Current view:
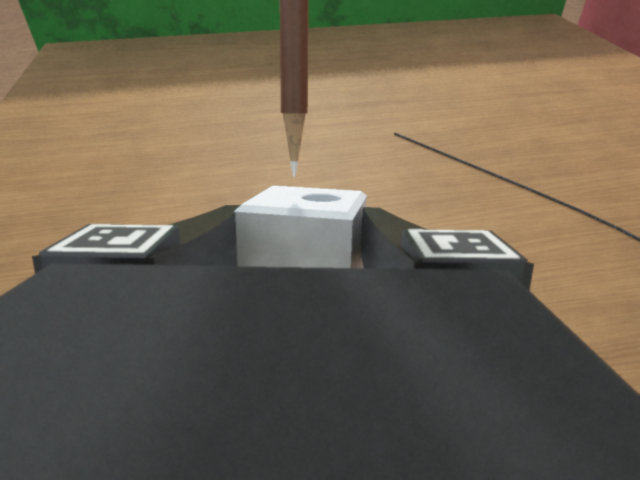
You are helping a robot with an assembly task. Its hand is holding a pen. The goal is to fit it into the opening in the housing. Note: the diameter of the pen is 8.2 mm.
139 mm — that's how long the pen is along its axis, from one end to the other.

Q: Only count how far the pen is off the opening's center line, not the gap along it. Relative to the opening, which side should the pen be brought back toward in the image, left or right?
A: Right

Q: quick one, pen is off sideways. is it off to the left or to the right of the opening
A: to the left

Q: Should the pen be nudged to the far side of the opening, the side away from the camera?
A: Yes
